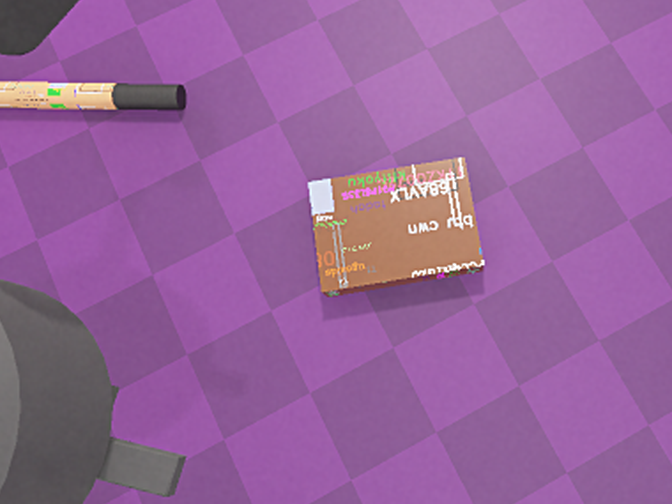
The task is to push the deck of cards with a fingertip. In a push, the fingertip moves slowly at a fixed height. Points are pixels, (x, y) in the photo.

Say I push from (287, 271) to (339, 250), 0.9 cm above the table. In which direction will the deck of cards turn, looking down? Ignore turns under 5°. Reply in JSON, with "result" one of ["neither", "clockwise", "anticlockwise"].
{"result": "neither"}
